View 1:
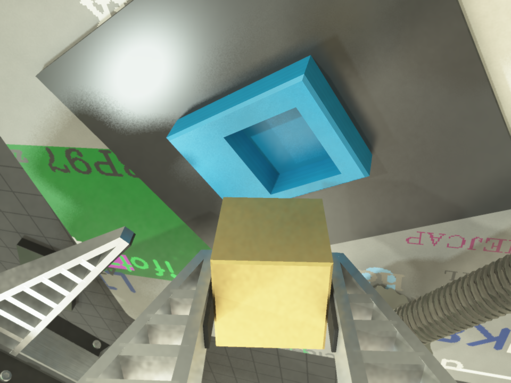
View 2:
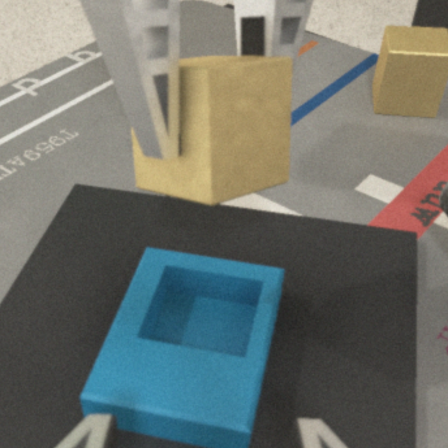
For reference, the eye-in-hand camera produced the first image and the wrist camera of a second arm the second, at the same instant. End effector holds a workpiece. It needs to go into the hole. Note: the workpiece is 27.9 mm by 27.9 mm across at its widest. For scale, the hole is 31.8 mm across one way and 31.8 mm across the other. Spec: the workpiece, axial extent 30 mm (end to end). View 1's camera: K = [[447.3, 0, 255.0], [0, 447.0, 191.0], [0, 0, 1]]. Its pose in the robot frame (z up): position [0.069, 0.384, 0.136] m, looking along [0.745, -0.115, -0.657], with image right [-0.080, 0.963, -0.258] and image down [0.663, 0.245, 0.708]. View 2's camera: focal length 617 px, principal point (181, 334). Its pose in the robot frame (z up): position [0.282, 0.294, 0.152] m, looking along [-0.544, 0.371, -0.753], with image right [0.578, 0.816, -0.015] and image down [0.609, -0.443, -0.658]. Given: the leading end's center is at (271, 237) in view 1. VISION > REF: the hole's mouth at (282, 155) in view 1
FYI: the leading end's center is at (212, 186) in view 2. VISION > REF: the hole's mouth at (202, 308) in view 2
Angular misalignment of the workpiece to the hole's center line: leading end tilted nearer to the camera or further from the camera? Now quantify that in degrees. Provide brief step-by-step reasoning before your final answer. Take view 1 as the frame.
If it were straight, the workpiece would be seen about 54° from end-on
It's seen about 35° from end-on
Its back end leans 54 - 35 = 19° nearer to the camera, so its leading end points further from the camera
Final answer: 19 degrees further
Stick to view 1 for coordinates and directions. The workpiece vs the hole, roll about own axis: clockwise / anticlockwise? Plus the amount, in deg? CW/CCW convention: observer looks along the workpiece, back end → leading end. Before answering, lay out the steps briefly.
Across its leading end, its midline runs from (227, 236) to (316, 238)
Matched to the hole, that would run from (235, 255) to (310, 217)
So it's rolled about 33° clockwise
Final answer: 33 degrees clockwise
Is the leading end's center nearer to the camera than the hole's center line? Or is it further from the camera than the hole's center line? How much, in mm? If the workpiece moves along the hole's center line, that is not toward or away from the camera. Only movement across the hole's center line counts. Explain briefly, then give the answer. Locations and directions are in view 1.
View 1: leading end at (271, 237), hole at (282, 155)
View 2: leading end at (212, 186), hole at (202, 308)
Let g be the gap along the axis, d the offset away from view 1's camera, and s the offset to the right in view 1
s ≈ 5.0 mm
In view 1 it looks 24.0 mm out along the axis: 0.69 g + 0.73 d - 0.02 s = 24.0
In view 2 it looks 31.7 mm out along the axis: 0.69 g - 0.61 d + 0.38 s = 31.7
Solving: g = 39.4 mm, d = -4.3 mm
Final answer: 4.3 mm nearer
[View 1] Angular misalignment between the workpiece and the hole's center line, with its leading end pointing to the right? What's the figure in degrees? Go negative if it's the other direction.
-9
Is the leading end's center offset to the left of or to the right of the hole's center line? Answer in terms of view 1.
right
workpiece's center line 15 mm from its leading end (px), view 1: (271, 269)
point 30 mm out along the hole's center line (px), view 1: (261, 216)
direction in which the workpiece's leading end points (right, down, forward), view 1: [0.04, -0.49, 0.87]
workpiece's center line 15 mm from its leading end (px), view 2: (210, 125)
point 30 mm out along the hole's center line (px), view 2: (203, 229)
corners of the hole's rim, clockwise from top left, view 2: (165, 265), (263, 281), (245, 357), (136, 337)
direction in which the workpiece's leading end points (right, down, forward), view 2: [0.05, 0.89, 0.46]
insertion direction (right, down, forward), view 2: [0.02, 0.66, 0.75]
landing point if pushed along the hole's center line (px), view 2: (209, 293)
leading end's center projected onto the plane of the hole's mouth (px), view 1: (297, 151)
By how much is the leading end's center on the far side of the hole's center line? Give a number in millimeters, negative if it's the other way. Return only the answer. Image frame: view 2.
6.2
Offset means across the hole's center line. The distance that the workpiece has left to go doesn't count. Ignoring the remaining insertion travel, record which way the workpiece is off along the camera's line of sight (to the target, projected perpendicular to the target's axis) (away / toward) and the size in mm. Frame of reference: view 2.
Away, 6.2 mm
